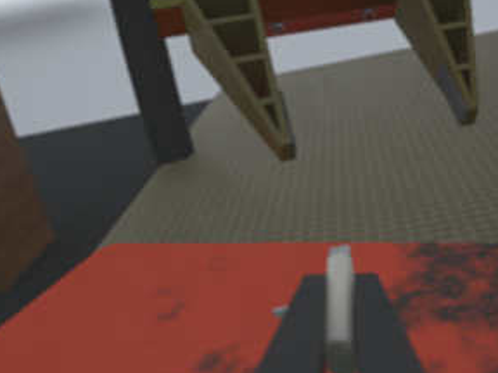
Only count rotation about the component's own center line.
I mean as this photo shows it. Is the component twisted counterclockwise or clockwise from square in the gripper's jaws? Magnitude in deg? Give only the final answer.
9 degrees counterclockwise
